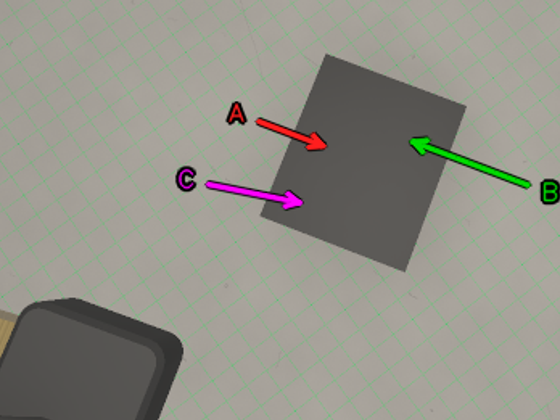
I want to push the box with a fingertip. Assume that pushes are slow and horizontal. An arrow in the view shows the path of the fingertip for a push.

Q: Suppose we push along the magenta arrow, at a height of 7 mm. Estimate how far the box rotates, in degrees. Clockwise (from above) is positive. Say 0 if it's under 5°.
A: -11
